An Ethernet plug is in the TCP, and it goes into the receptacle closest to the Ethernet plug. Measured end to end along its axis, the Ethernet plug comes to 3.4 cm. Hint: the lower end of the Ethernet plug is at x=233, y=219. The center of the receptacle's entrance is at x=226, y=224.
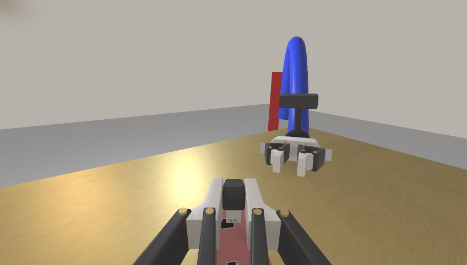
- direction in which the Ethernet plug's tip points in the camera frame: [-0.01, 0.95, 0.31]
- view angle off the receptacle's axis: 44 deg
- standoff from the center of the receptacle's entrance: 5.1 mm
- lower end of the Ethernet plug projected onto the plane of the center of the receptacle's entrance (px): x=233, y=224
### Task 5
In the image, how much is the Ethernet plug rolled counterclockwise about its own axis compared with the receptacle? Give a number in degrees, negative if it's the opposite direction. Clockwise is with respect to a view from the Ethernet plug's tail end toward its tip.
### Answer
-9
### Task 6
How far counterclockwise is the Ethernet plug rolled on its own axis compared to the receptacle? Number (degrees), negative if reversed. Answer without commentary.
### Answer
-9
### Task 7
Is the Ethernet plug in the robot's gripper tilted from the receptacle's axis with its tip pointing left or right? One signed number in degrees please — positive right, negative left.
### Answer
0
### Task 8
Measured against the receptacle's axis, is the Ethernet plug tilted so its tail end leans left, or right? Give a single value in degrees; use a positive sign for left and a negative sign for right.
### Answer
0
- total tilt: 0 deg
